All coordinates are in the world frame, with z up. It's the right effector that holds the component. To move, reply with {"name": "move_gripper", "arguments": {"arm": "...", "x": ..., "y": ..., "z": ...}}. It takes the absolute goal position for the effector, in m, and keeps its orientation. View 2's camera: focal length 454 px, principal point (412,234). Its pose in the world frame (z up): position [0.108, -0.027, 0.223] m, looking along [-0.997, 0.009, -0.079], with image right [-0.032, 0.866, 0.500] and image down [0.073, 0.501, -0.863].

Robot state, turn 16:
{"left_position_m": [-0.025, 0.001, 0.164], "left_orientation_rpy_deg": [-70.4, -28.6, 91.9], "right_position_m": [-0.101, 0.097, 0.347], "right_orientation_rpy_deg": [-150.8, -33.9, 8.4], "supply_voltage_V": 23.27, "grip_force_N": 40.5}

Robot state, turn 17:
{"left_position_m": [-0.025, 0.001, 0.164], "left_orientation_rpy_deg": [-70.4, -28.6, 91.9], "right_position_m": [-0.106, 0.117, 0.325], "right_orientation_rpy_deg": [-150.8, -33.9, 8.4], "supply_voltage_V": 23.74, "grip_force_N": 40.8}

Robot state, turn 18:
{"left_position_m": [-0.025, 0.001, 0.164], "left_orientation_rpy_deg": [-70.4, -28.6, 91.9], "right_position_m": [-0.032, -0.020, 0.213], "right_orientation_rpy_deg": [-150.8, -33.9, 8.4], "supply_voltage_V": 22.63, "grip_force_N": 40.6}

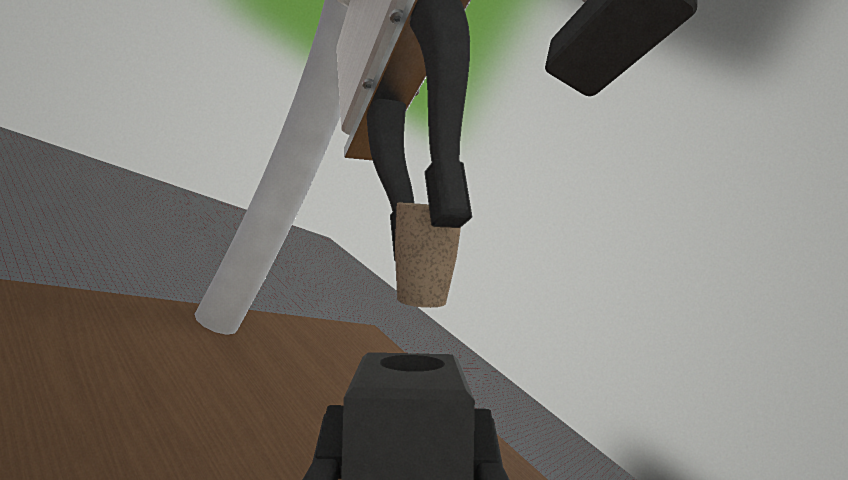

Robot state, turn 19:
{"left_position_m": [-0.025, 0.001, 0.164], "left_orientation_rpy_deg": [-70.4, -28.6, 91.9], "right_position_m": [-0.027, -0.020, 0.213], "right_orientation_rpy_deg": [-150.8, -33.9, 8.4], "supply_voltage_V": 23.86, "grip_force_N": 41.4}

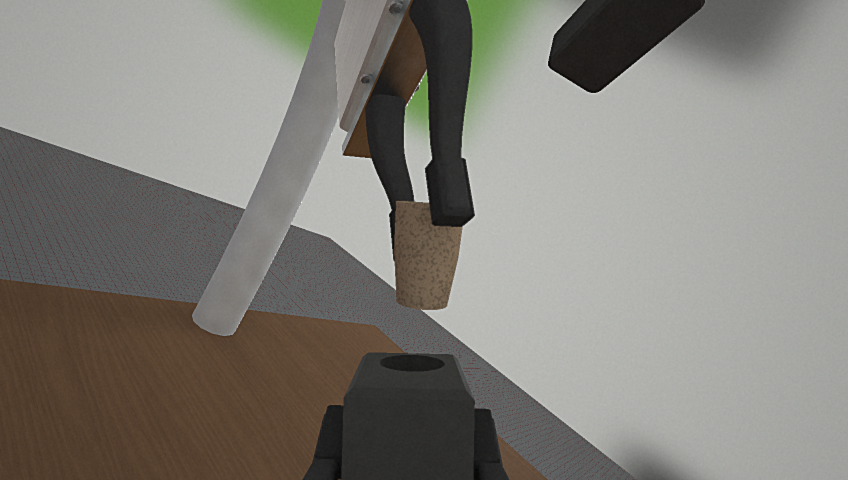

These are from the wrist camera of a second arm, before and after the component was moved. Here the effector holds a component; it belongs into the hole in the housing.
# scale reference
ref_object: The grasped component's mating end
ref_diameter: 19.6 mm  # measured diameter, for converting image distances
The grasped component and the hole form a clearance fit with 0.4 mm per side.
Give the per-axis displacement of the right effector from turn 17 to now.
[0.079, -0.137, -0.112]
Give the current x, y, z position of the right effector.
[-0.027, -0.020, 0.213]
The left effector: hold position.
{"name": "move_gripper", "arguments": {"arm": "left", "x": -0.025, "y": 0.001, "z": 0.164}}
